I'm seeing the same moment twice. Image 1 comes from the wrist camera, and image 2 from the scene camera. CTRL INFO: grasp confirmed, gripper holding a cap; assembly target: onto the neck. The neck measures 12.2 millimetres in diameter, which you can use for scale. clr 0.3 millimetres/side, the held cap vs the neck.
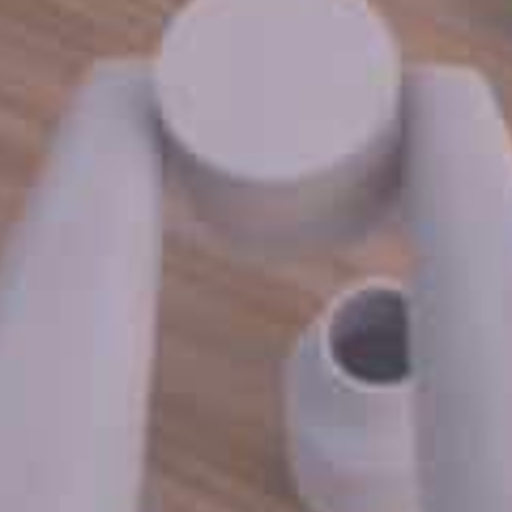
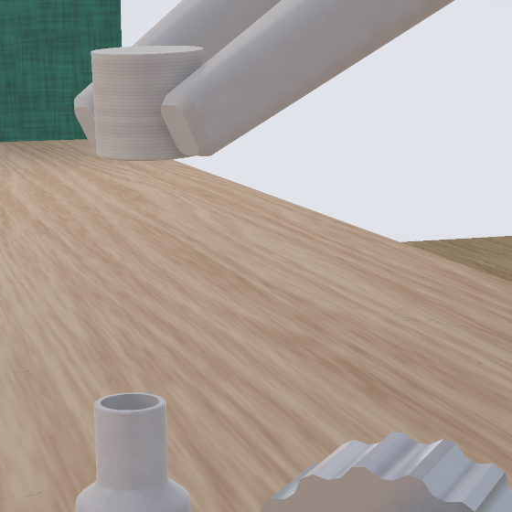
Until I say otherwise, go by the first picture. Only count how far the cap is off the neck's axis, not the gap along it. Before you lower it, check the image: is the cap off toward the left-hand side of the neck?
Yes
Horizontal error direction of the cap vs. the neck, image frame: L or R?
L
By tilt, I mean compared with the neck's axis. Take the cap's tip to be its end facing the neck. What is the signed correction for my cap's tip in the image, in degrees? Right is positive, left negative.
-3°
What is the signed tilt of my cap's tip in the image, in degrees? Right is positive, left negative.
3°
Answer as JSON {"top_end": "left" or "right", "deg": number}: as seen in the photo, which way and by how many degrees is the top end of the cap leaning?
{"top_end": "left", "deg": 3}
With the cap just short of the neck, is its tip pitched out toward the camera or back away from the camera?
Out toward the camera
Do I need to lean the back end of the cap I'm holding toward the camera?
Yes.
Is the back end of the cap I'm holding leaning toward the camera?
No.
